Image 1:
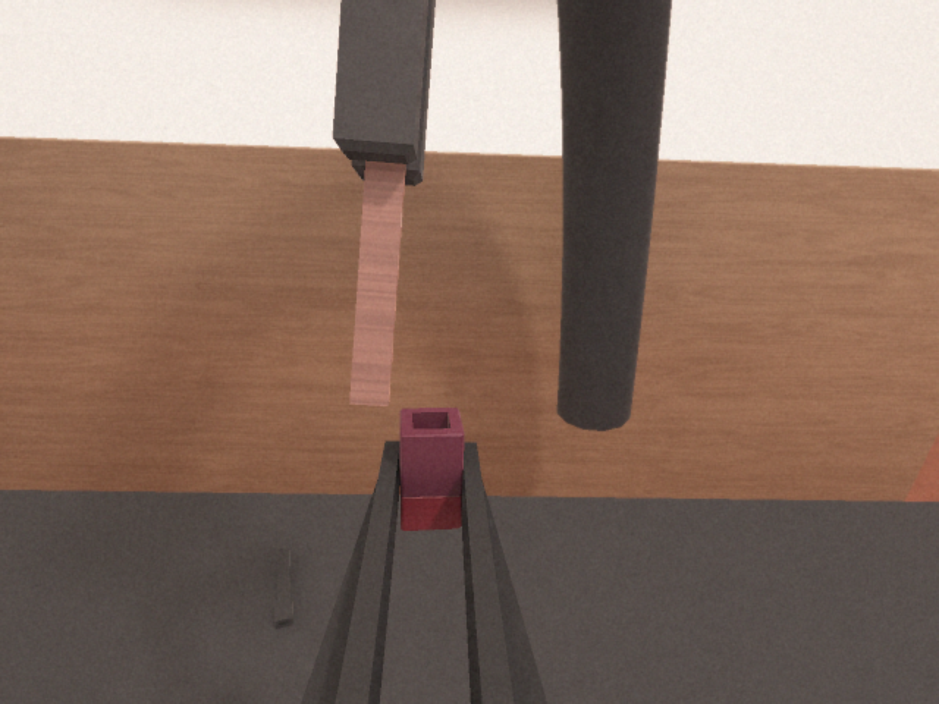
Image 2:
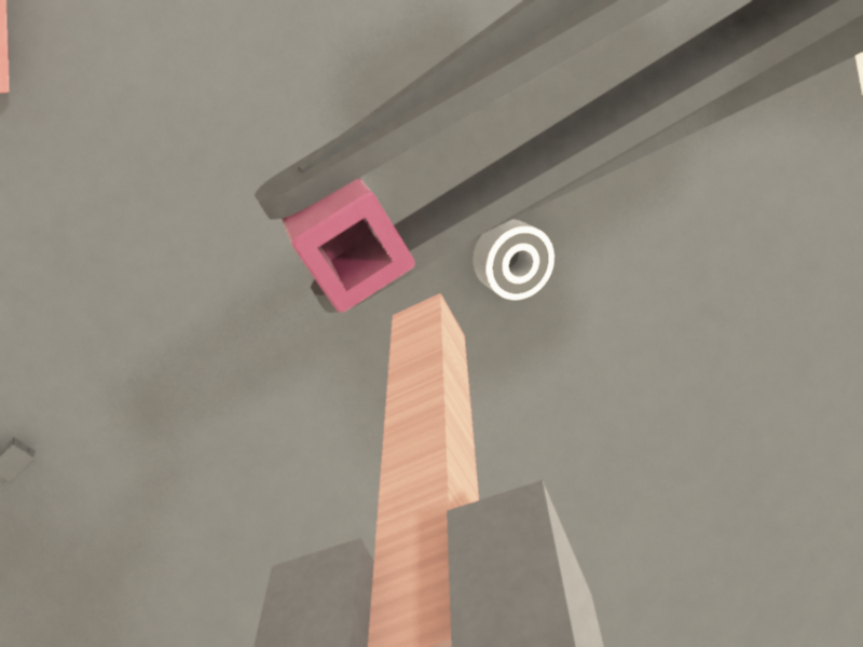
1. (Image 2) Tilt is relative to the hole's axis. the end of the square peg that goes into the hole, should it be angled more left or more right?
left

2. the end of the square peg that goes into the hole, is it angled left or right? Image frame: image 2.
right

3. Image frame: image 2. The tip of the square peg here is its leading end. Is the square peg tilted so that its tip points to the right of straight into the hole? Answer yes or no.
yes

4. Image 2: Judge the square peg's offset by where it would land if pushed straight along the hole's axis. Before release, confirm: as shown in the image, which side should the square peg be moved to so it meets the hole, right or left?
Left

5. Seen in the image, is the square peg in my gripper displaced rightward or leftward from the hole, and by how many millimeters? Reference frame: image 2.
Rightward, 9 mm

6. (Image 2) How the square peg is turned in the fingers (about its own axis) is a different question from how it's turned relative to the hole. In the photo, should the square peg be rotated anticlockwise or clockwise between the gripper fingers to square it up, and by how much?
It should be rotated 5° clockwise between the fingers.

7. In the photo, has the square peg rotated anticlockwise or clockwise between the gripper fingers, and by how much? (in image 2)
It has rotated 5° anticlockwise between the fingers.

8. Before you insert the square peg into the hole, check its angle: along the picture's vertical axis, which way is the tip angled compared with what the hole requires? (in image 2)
Up

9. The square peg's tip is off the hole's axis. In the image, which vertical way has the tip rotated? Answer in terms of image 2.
Up

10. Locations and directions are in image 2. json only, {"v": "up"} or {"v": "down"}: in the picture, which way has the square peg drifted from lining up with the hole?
{"v": "down"}
